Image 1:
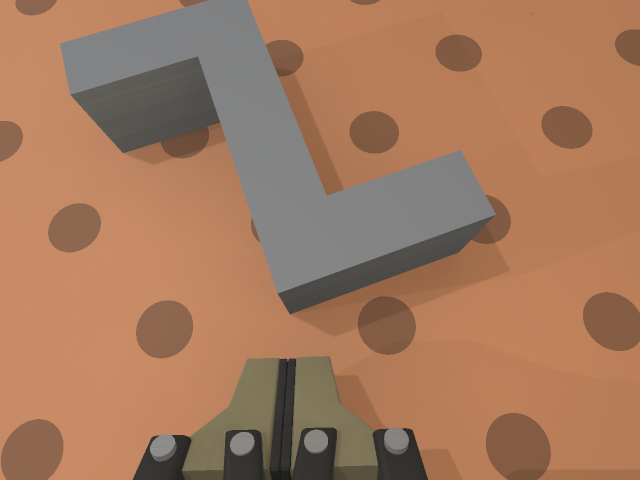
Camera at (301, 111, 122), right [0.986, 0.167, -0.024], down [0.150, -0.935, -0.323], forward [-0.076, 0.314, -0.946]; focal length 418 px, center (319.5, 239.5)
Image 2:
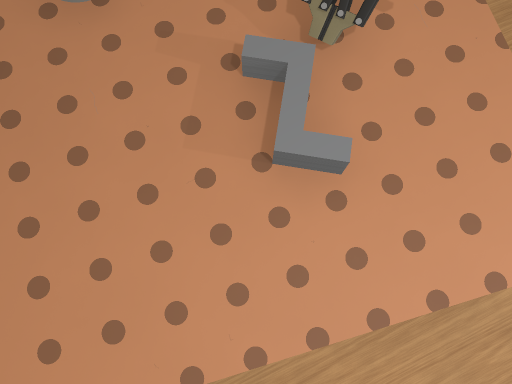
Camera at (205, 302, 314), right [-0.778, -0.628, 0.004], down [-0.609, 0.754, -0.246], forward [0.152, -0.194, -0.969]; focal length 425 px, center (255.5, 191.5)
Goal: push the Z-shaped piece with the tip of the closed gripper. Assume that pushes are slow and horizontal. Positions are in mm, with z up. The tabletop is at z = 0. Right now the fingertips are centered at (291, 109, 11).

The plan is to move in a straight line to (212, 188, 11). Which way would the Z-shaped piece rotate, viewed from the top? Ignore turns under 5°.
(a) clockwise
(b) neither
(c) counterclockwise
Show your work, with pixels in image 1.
The push goes from (290, 383) to (98, 88).
In image 1, it goes mostly up.
The center of mass is at (266, 151). Projected to the push's height, it's at (268, 159).
The push's line passes left of the center of mass.
Pushing up, left of the center of mass, turns it clockwise.
Answer: a
